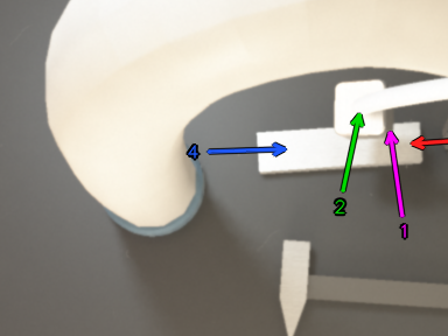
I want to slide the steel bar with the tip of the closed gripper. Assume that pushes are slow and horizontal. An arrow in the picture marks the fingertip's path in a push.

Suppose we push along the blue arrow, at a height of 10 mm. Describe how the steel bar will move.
It slides along with almost no turn.

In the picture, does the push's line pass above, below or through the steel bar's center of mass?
Through it

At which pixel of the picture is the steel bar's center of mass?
(339, 148)

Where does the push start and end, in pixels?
From (209, 151) to (284, 149)
